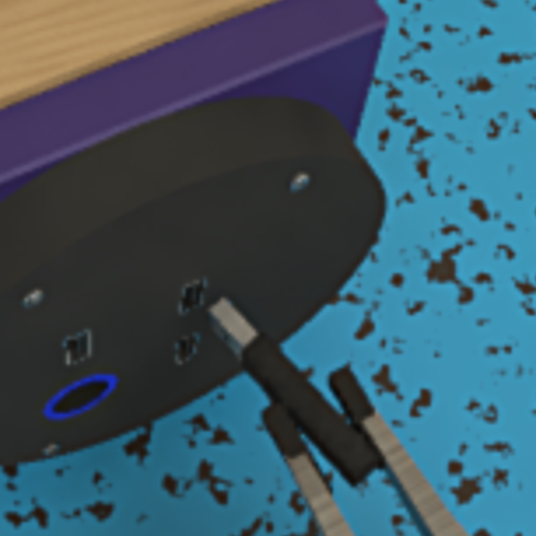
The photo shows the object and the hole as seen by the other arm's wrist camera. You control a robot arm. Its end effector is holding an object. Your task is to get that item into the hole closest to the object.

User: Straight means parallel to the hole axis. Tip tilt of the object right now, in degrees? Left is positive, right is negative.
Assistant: +12°
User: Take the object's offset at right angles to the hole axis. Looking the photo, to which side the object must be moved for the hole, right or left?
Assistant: Left
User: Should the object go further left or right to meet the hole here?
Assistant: left
